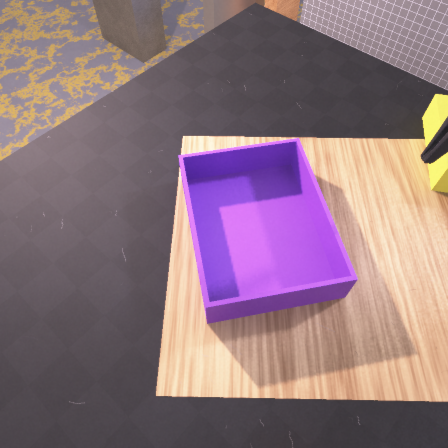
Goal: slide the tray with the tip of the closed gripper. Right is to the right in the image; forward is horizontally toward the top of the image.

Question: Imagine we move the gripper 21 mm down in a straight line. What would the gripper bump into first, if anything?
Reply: Nothing
